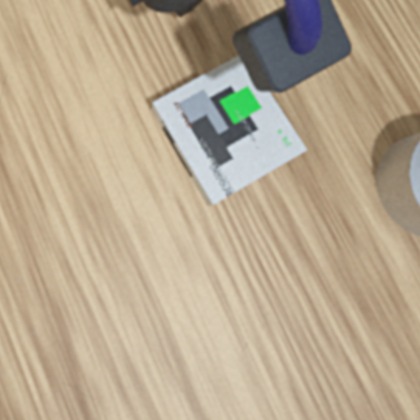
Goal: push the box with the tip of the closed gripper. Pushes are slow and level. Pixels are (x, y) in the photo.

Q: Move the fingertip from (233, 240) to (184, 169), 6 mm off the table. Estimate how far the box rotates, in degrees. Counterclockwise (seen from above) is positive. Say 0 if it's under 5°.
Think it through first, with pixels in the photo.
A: In the photo, it goes mostly up.
The center of mass is at (225, 129).
The push's line passes left of the center of mass.
Pushing up, left of the center of mass, turns it clockwise.
Answer: -26
